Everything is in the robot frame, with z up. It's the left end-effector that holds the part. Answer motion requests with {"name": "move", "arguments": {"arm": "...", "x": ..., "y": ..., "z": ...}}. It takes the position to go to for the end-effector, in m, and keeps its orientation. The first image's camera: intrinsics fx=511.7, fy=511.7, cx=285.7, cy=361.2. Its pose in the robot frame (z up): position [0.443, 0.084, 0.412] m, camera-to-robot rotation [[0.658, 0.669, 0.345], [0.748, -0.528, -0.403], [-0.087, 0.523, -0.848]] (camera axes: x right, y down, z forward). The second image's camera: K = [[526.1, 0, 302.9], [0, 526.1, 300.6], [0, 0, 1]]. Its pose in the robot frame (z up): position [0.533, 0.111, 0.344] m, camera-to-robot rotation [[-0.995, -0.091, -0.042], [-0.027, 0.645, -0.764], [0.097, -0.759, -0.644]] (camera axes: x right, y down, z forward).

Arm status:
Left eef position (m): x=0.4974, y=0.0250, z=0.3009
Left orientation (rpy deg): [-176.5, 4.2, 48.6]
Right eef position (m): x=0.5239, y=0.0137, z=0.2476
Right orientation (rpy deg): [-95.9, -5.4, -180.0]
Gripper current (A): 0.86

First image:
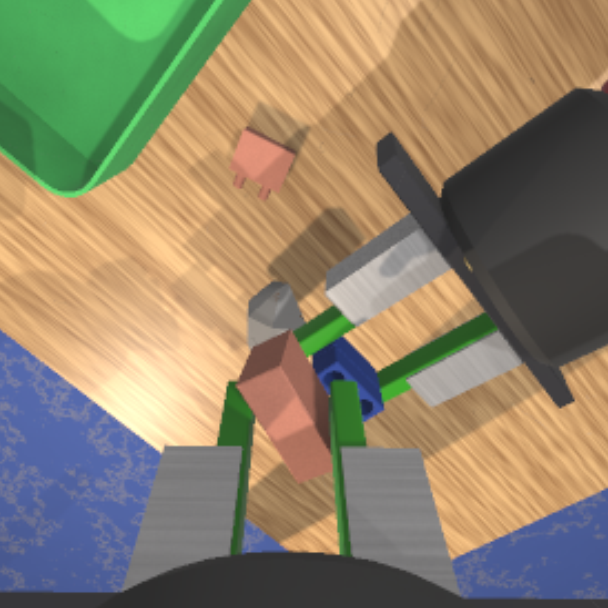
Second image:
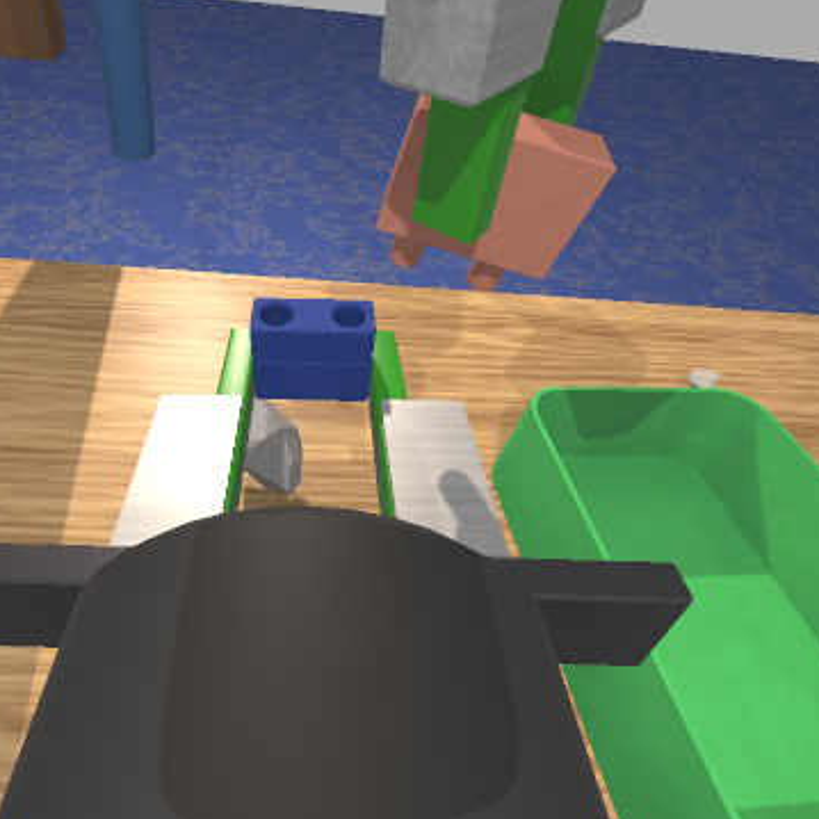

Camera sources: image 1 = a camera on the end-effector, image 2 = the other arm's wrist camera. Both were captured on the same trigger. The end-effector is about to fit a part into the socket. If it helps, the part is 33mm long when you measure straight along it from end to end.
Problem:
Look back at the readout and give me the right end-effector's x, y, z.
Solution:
x=0.5239, y=0.0137, z=0.2476

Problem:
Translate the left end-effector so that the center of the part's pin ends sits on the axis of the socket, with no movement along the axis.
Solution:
{"name": "move", "arguments": {"arm": "left", "x": 0.5234, "y": 0.0245, "z": 0.2985}}
